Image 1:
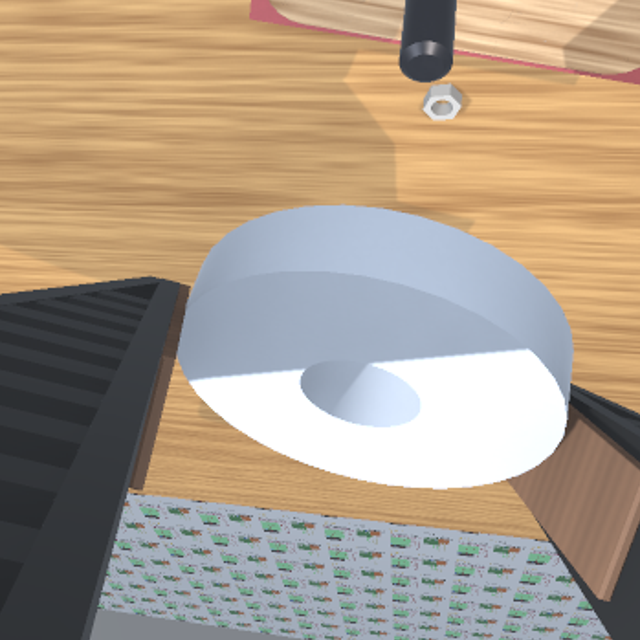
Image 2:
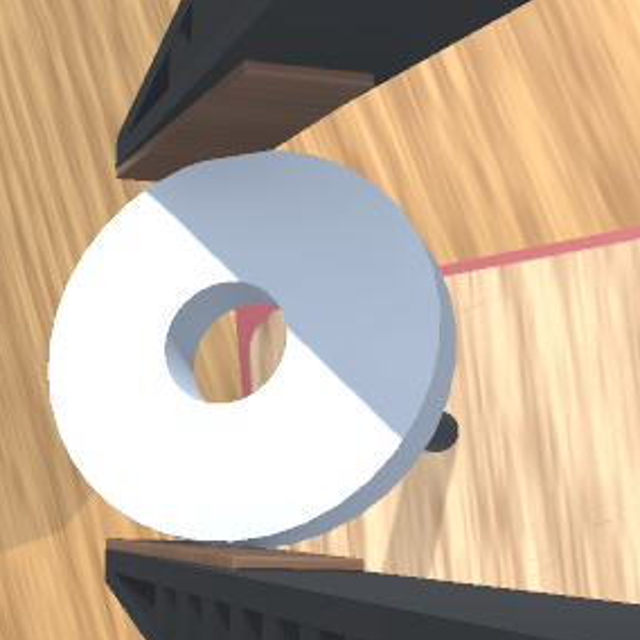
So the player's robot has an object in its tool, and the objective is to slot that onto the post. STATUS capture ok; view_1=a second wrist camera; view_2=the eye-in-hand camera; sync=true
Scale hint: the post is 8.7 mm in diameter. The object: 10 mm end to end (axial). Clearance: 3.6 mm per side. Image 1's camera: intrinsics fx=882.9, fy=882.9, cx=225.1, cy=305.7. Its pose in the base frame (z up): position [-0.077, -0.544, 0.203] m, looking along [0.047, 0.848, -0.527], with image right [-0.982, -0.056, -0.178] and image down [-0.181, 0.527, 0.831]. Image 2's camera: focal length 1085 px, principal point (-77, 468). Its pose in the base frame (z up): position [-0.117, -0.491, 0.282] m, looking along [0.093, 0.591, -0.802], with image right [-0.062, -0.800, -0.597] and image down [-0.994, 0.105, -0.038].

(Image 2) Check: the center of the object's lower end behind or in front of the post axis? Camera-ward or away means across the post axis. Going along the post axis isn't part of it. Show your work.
Image 2: leading end at (250, 361), post at (372, 412)
Image 1: leading end at (375, 332), post at (425, 68)
Let g be the gap along the axis, d the offset away from image 2's camera, and s the offset downward in image 2
s ≈ -1.8 mm
In image 2 it looks 16.5 mm out along the axis: 0.26 g + 0.97 d + 0.02 s = 16.5
In image 1 it looks 34.7 mm out along the axis: 0.67 g + 0.6 d + 0.44 s = 34.7
Solving: g = 49.6 mm, d = 3.7 mm
Final answer: Behind
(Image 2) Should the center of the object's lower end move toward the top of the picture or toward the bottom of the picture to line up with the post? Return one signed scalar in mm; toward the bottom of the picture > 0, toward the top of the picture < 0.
1.8
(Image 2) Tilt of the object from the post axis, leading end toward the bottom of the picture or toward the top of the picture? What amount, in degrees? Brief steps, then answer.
Leading end at (250, 361)
10 mm back along its center line: (224, 342)
If it were straight, that would be at (222, 352)
The difference has a component of 9.4 px toward the top of the picture
At about 8.07 px/mm, that's 9.4 / 8.07 = 1.2 mm
Its back end leans asin(1.2 / 10) = 7° that way, so its leading end points toward the bottom of the picture
Final answer: Down, 7 degrees
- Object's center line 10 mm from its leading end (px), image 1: (359, 394)
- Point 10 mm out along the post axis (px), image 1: (421, 112)
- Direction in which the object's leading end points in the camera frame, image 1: [0.29, -0.79, 0.54]
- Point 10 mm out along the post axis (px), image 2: (356, 407)
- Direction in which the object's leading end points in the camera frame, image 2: [0.58, 0.16, 0.80]
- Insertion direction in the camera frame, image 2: [0.60, 0.04, 0.80]
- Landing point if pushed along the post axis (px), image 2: (354, 395)
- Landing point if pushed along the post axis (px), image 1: (401, 76)
